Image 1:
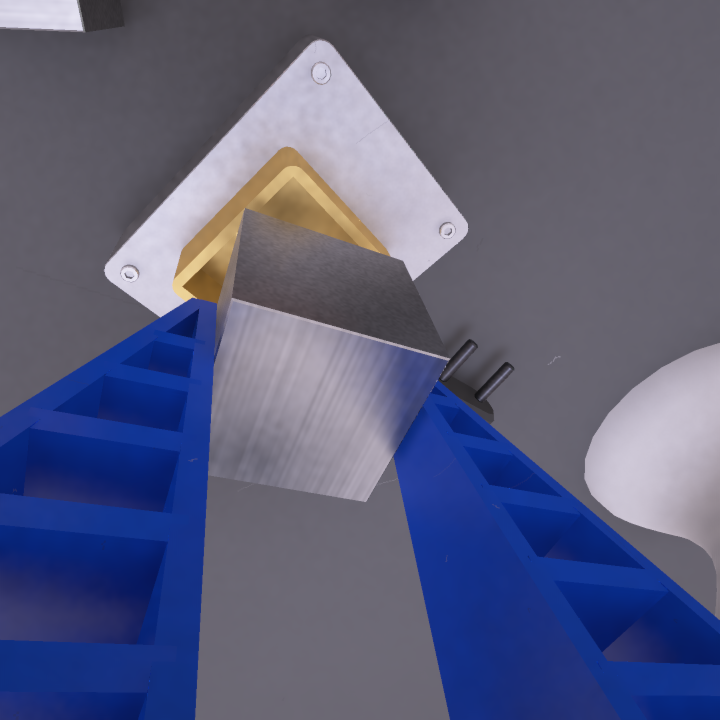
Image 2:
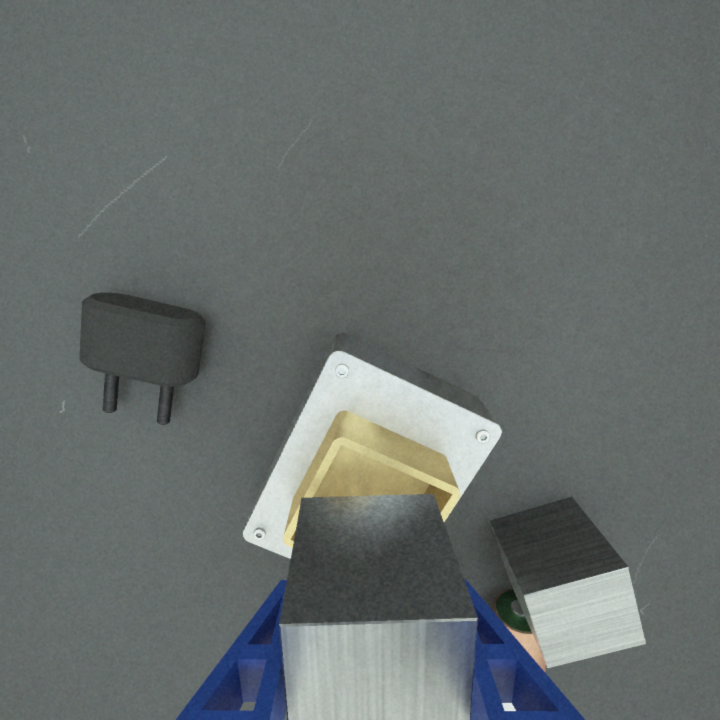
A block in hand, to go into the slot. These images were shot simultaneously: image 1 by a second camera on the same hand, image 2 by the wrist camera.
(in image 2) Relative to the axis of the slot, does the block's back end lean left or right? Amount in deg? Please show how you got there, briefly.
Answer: Leading end at [368, 550]
30 mm back along its center line: [376, 662]
If it were straight, that would be at [371, 665]
The difference has a component of 5.2 px right
At about 5.21 px/mm, that's 5.2 / 5.21 = 1.0 mm
Its back end leans asin(1.0 / 30) = 2° that way, so its leading end points left
Answer: 2° right
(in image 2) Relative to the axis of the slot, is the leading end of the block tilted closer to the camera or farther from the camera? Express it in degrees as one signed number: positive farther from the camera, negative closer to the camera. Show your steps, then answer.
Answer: If it were straight, the block would be seen about 42° from end-on
It's seen about 40° from end-on
Its back end leans 42 - 40 = 2° closer to the camera, so its leading end points farther from the camera
Answer: +2
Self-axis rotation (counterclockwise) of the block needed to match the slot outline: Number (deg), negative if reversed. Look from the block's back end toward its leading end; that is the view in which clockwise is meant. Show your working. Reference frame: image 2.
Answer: Across its leading end, its midline runs from [304, 552] to [431, 548]
Matched to the slot, that would run from [310, 527] to [424, 573]
So it's rolled about 27° counterclockwise
Answer: -27
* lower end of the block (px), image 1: [301, 305]
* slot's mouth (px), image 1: [292, 285]
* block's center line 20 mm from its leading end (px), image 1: [305, 358]
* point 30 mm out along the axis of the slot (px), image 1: [303, 356]
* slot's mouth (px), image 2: [369, 517]
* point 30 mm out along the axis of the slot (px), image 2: [372, 608]
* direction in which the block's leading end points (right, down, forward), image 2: [-0.02, -0.26, 0.97]
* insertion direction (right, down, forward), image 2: [0.02, -0.28, 0.96]
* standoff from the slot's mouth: 11.7 mm
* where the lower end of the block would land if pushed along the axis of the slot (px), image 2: [367, 520]
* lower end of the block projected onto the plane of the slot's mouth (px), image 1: [296, 282]
